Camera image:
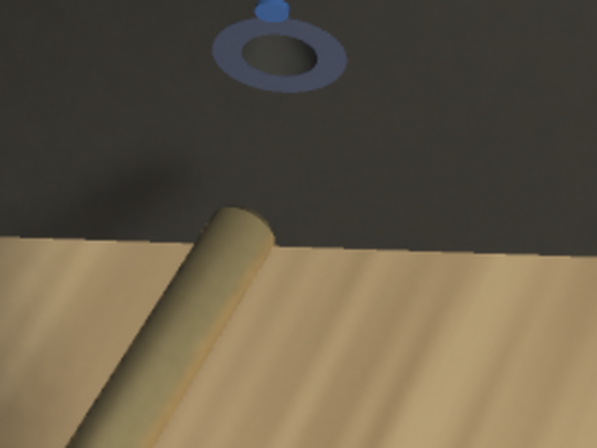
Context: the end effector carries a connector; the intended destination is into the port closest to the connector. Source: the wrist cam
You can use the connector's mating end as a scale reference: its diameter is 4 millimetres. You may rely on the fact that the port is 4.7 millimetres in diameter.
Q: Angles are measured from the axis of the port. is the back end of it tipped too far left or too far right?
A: left

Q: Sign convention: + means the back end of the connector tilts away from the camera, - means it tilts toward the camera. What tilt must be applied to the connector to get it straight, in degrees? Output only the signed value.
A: +4.2

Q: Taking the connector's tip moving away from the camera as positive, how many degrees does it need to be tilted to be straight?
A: -4.2°
